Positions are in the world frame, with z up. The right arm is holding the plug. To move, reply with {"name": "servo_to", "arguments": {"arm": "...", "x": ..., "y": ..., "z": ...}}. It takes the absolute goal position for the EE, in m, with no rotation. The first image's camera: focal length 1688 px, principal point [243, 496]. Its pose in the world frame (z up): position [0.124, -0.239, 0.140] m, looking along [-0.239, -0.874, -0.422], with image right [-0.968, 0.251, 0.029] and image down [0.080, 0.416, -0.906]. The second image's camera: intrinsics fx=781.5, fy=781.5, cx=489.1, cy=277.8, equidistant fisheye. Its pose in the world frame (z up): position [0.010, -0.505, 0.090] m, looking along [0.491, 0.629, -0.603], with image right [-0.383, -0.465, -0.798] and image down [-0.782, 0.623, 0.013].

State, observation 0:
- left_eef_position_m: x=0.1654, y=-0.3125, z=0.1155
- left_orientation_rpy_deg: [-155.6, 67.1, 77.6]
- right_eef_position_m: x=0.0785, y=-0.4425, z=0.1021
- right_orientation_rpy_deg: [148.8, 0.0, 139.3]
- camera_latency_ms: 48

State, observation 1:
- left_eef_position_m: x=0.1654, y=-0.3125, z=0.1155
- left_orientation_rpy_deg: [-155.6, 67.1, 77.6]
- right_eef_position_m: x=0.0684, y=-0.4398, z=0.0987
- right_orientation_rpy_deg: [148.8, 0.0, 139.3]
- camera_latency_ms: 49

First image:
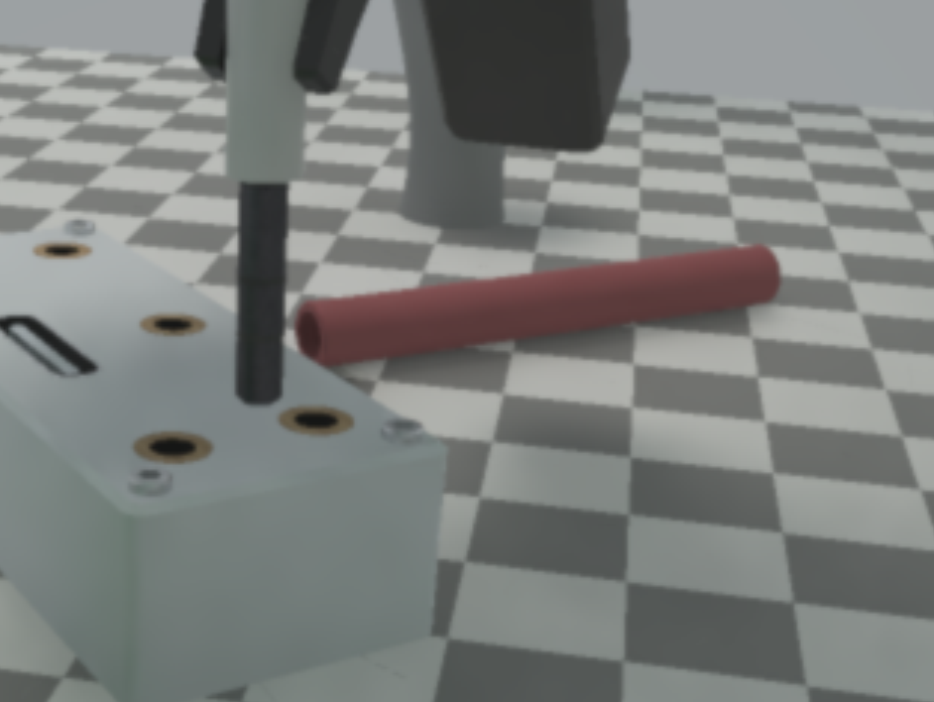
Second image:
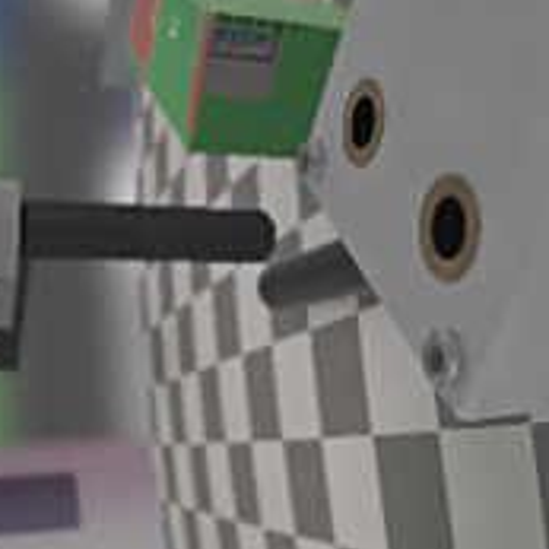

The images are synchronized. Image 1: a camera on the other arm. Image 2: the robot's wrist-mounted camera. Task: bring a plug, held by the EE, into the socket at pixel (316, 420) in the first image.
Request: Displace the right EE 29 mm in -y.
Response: {"name": "servo_to", "arguments": {"arm": "right", "x": 0.0684, "y": -0.4688, "z": 0.0987}}

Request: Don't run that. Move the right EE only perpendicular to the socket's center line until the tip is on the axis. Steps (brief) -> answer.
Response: Now at x=0.0684, y=-0.4398, z=0.0987
Move by x=-0.0137, y=-0.0173, z=0.0000
x: 0.0684 - 0.0137 = 0.0547
y: -0.4398 - 0.0173 = -0.4571
z: 0.0987 + 0.0000 = 0.0987
Final answer: {"name": "servo_to", "arguments": {"arm": "right", "x": 0.0547, "y": -0.4571, "z": 0.0987}}

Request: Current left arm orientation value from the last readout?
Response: [-155.6, 67.1, 77.6]
